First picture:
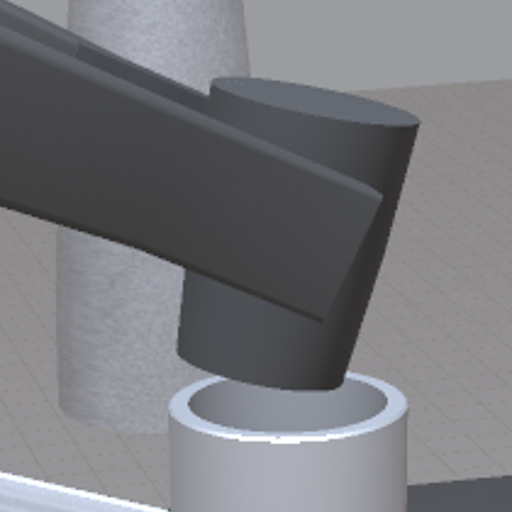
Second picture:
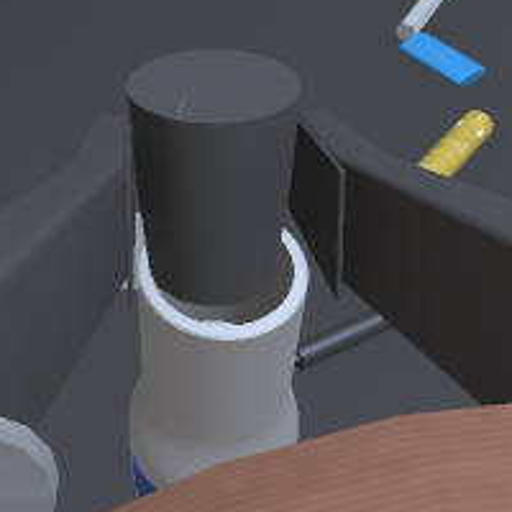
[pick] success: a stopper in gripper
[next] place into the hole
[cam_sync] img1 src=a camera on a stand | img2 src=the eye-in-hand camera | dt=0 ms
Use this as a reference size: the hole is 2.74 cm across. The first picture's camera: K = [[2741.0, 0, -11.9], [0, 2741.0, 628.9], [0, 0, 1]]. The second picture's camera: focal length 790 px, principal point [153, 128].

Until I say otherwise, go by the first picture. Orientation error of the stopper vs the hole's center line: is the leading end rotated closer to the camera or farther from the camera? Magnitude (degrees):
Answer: closer, 4°

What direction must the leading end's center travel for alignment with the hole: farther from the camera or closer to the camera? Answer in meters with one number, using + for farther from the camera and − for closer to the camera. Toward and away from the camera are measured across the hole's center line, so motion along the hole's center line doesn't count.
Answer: -0.0014

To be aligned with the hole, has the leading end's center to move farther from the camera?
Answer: no

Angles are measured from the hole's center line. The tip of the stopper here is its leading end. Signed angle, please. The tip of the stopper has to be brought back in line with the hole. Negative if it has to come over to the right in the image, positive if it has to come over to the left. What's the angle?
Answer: -12°

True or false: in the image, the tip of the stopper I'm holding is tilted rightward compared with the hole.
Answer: False
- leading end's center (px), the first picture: [259, 366]
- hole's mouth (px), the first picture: [287, 401]
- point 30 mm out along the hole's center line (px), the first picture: [286, 186]
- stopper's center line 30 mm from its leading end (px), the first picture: [304, 151]
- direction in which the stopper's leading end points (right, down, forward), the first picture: [-0.17, 0.93, 0.33]
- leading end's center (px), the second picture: [211, 264]
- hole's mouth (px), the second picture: [222, 265]
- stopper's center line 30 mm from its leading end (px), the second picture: [212, 120]
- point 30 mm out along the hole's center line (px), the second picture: [229, 150]
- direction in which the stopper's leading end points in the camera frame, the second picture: [0.03, 0.88, 0.47]
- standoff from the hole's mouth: 0.0047 m
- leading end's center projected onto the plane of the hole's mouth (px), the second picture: [211, 280]
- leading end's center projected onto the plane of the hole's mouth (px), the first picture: [259, 398]

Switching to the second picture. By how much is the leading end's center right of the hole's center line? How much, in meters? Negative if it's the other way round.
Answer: -0.0020

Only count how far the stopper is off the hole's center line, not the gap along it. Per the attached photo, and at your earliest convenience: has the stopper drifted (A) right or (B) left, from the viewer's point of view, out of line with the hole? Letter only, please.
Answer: B
